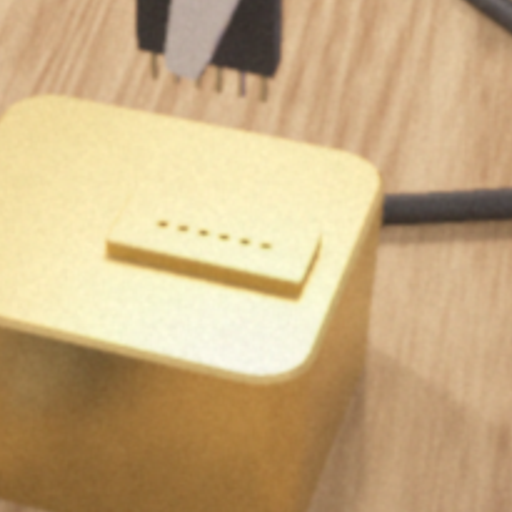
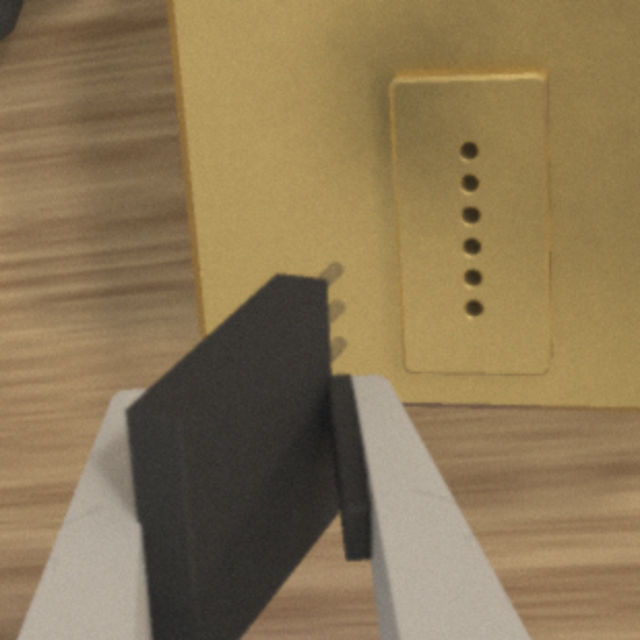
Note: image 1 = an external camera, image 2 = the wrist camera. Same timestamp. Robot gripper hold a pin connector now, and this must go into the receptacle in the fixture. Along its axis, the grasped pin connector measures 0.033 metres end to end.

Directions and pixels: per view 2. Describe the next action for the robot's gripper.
Swing the pin connector's rear end 13° right and 5° closer to the camera, pivoting on its tip. Shift the pin connector 8.3 mm right and 2.3 mm closer to the camera. Then slide it straight in.

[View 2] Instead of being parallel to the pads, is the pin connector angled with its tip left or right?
right
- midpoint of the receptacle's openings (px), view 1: [214, 234]
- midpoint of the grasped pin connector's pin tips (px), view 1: [208, 88]
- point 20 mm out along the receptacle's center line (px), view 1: [220, 132]
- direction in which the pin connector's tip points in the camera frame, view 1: [0.11, 0.73, 0.67]
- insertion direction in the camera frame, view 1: [0.03, 0.87, 0.50]
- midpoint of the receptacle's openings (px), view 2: [471, 232]
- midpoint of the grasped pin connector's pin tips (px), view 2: [340, 361]
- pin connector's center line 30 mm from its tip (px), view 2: [184, 530]
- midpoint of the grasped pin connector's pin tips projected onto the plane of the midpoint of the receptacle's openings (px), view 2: [388, 229]
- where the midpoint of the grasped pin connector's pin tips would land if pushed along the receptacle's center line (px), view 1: [197, 262]
